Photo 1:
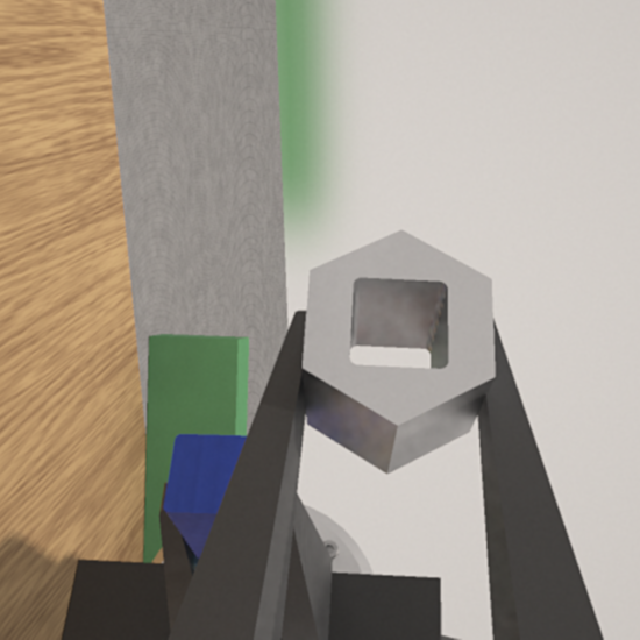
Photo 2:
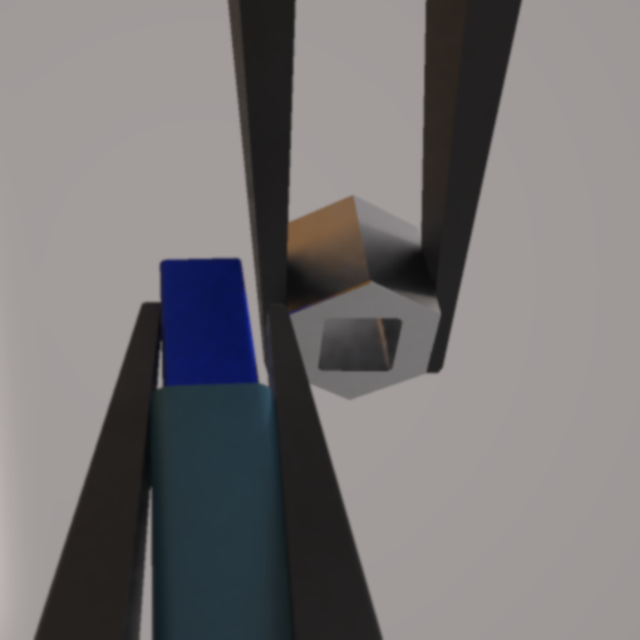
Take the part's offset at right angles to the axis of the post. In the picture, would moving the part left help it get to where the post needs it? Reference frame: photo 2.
Yes
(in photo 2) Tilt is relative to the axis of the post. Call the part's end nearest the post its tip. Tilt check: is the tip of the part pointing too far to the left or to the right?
left
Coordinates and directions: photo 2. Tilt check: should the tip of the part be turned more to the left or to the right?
right
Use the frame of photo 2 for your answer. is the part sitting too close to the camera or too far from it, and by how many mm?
too far from the camera, 19.9 mm
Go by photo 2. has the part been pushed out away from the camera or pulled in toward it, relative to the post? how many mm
pushed out away from the camera, 19.9 mm
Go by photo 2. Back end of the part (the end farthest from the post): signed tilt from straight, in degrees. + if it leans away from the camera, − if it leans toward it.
-4°
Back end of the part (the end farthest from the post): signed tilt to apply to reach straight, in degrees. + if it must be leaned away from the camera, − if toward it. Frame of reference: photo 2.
4°
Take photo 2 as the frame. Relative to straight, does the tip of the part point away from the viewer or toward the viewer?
away
